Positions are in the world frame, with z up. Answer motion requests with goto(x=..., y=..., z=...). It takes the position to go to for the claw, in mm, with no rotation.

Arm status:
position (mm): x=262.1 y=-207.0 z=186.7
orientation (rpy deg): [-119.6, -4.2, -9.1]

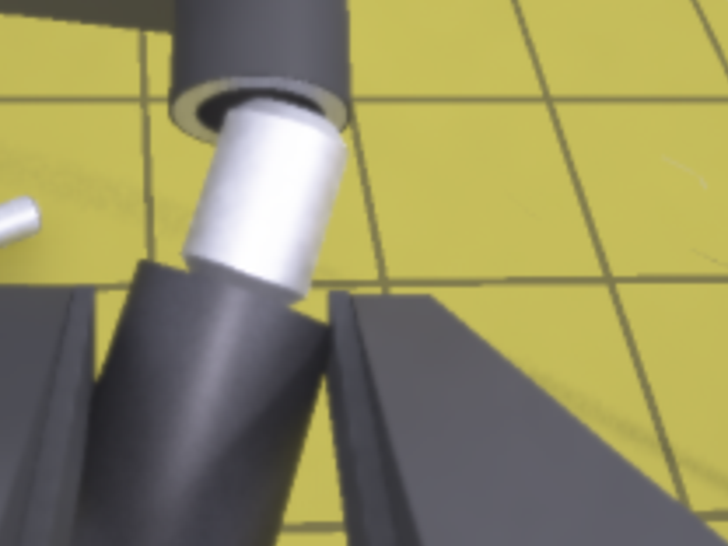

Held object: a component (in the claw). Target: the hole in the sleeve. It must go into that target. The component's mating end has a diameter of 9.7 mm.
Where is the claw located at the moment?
x=262.1 y=-207.0 z=186.7
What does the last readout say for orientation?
[-119.6, -4.2, -9.1]
